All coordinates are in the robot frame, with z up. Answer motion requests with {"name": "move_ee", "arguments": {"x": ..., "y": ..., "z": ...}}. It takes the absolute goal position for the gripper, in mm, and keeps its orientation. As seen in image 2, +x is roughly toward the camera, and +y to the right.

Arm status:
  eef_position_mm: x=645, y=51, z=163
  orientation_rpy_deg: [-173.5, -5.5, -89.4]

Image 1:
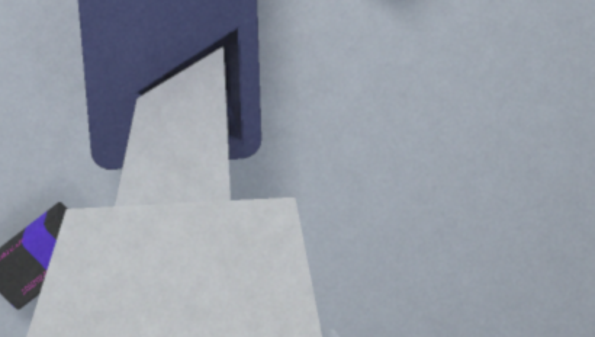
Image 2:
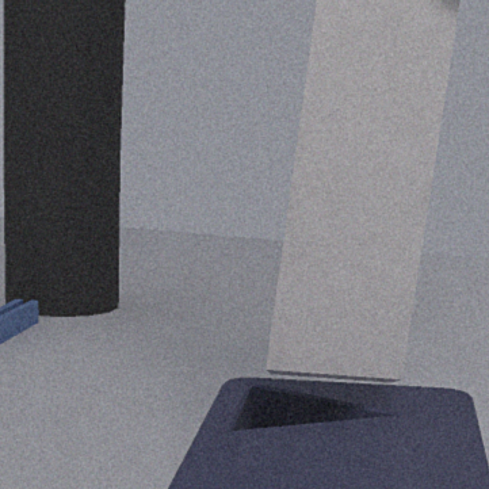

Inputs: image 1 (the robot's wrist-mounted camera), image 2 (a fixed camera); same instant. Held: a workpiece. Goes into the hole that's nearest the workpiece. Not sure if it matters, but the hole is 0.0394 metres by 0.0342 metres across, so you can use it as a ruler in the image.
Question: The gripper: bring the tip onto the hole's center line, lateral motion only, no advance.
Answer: {"name": "move_ee", "arguments": {"x": 643, "y": 47, "z": 163}}
